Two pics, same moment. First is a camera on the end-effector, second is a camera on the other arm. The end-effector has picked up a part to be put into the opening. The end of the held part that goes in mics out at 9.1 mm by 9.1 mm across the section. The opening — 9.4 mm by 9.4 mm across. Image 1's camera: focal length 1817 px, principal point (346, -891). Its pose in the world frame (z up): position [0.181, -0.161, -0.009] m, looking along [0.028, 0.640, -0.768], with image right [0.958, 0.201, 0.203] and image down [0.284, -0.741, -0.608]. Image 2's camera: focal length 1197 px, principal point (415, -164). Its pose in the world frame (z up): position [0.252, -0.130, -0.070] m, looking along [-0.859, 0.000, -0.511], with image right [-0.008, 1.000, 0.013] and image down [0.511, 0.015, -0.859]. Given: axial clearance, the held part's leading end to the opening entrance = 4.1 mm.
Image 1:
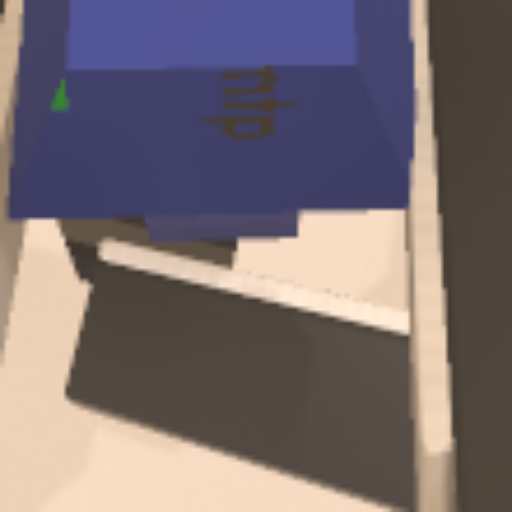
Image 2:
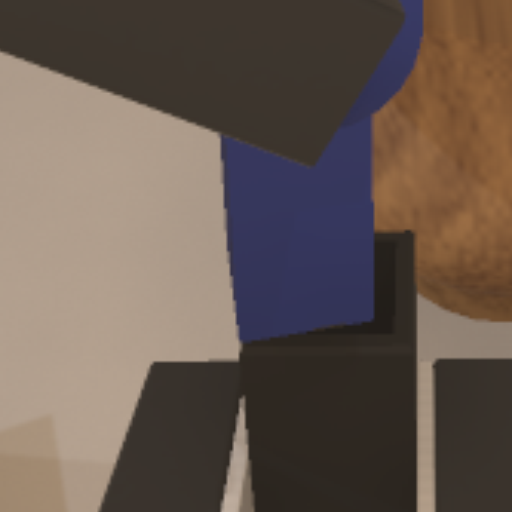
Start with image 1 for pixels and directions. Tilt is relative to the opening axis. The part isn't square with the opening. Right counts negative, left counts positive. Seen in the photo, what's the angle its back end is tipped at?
2°
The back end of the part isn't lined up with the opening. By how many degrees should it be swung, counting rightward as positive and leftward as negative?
+2°
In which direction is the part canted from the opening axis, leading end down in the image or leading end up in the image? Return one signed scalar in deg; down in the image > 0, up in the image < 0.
1
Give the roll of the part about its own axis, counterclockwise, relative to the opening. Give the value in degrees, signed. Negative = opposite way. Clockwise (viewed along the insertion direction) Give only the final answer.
13
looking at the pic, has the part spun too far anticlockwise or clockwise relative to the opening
anticlockwise
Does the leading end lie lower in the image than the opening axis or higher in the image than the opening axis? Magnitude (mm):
lower, 2.8 mm
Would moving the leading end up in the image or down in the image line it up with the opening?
up
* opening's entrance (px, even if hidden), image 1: (167, 120)
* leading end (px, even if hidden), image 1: (224, 158)
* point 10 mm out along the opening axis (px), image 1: (166, 90)
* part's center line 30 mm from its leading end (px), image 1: (219, 44)
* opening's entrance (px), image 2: (332, 285)
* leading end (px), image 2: (298, 286)
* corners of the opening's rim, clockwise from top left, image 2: (276, 241), (396, 240), (394, 333), (261, 335)
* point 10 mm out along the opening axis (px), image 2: (326, 177)
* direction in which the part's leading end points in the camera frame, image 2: [0.00, 0.93, 0.36]
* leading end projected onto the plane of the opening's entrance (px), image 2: (301, 330)
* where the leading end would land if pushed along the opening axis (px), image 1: (223, 168)
